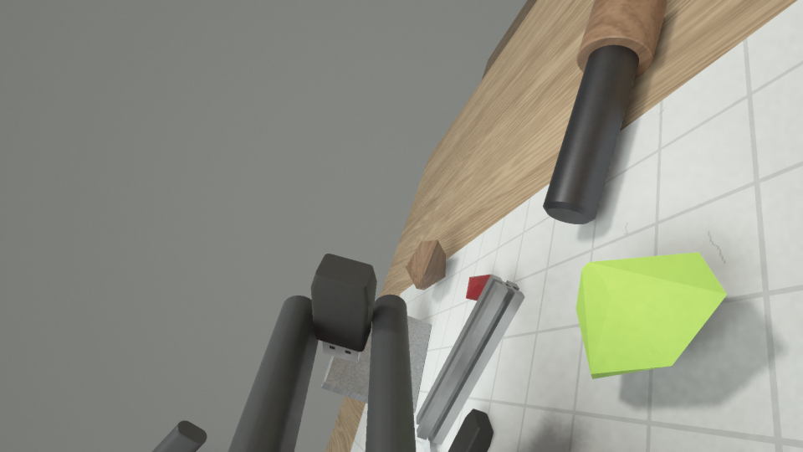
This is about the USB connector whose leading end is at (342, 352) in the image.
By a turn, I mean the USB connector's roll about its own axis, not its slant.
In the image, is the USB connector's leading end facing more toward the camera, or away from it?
Away
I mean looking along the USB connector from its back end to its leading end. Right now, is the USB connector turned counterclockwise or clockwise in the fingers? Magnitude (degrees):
Clockwise, 15°
